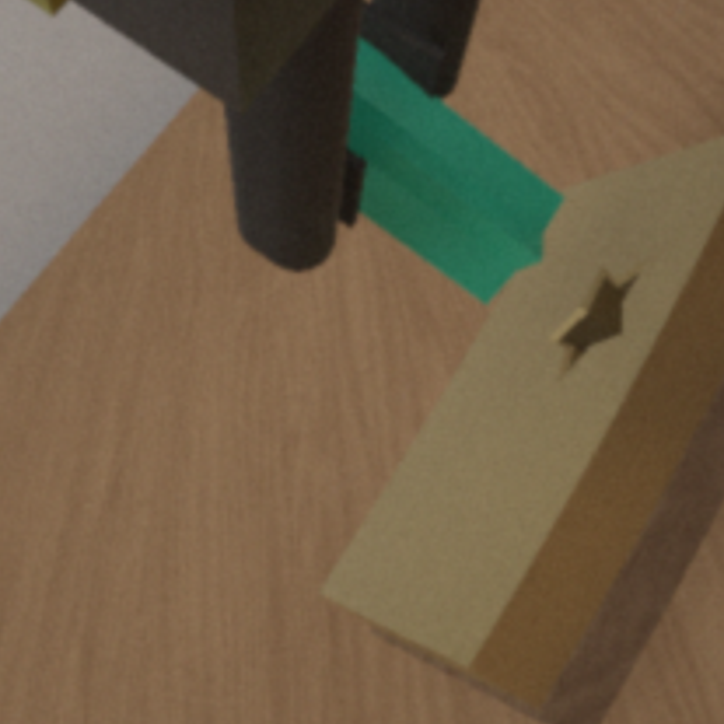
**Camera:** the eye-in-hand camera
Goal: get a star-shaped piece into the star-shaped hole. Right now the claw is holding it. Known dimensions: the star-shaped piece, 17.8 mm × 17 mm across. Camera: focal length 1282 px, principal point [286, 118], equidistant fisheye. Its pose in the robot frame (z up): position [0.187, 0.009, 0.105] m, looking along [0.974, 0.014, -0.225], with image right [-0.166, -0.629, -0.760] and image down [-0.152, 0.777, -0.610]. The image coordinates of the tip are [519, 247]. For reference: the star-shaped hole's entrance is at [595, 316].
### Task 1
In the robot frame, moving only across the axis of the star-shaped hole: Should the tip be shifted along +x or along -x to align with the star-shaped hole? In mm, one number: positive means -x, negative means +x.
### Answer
-3.4
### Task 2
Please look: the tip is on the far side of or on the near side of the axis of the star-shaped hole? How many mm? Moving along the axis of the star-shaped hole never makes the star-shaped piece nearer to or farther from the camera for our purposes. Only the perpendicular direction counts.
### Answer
3.4 mm to the near side
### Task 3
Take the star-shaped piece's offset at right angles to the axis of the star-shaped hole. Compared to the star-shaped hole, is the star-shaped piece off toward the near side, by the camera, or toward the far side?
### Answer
Toward the near side, 3.4 mm.
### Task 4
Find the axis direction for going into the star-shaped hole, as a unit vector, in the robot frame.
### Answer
[-0.12, -0.04, -0.99]
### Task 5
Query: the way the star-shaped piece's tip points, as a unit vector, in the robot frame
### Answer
[-0.05, -0.04, -1.00]
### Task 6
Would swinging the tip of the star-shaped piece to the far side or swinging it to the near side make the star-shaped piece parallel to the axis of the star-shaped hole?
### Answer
near side
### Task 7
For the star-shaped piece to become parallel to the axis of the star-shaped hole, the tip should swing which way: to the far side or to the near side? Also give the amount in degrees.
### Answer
3.8 degrees to the near side
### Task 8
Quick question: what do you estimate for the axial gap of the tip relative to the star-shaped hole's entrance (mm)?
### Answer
16.3
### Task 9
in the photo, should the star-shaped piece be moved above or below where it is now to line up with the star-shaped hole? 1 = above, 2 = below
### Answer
2
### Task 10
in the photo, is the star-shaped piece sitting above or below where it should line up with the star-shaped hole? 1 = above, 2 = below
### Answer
1
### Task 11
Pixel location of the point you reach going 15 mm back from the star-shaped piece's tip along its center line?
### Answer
[435, 183]
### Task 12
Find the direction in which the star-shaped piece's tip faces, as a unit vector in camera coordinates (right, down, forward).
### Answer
[0.79, 0.59, 0.17]
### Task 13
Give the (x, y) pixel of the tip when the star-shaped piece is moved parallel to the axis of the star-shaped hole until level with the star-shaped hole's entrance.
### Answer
[608, 314]
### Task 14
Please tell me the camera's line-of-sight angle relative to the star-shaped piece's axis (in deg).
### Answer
68.3
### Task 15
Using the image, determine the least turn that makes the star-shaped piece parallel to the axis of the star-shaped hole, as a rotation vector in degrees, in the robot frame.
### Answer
[0, 4, 0]
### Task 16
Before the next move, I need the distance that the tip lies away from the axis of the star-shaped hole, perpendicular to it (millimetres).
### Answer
3.6
